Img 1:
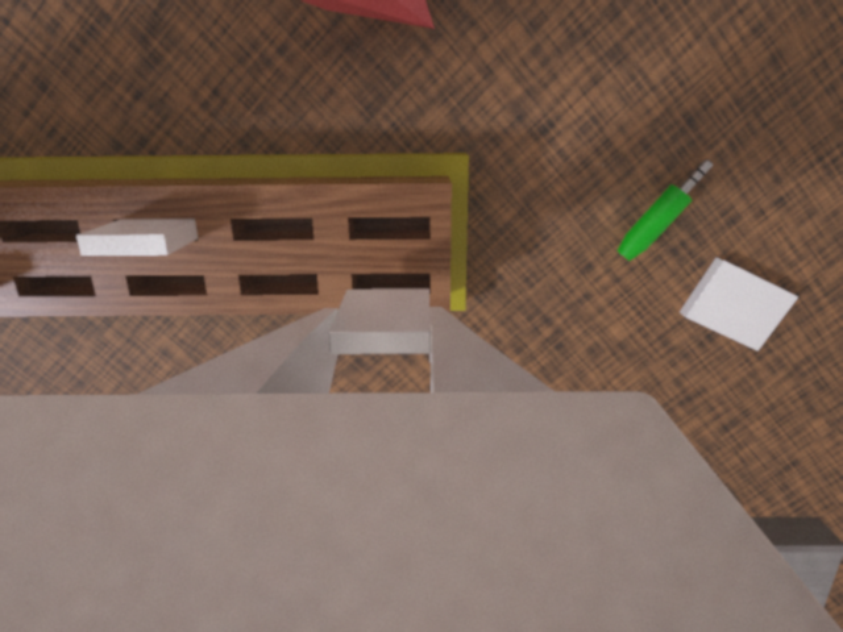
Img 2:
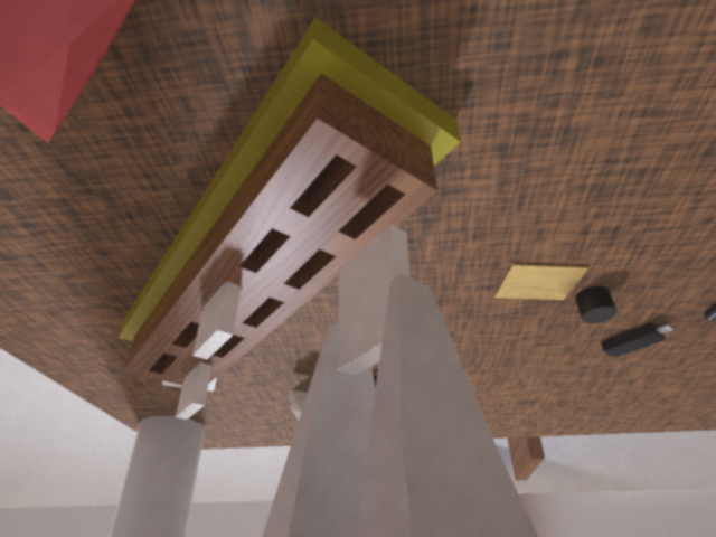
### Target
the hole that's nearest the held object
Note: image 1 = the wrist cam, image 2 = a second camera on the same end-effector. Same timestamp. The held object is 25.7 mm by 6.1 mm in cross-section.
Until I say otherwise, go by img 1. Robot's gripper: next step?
It's lined up and straight, so push it straight in.
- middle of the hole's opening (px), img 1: [391, 283]
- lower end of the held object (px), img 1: [388, 298]
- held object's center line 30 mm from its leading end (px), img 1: [381, 334]
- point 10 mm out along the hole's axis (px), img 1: [389, 292]
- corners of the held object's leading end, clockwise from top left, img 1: [347, 289], [429, 288], [429, 307], [348, 307]
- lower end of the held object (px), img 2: [371, 250]
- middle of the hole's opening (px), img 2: [370, 213]
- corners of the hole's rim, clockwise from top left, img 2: [337, 231], [387, 183], [406, 194], [355, 239]
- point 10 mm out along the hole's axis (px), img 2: [370, 236]
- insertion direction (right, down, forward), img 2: [0.00, -0.82, 0.58]
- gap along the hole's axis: 15.6 mm
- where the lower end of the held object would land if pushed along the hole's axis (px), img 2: [370, 213]
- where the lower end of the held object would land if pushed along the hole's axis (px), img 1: [391, 283]

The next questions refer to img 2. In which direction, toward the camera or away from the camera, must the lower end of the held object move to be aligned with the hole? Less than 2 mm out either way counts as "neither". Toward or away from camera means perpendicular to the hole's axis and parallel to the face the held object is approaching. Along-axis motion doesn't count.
neither

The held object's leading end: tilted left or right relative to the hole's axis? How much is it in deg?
0°
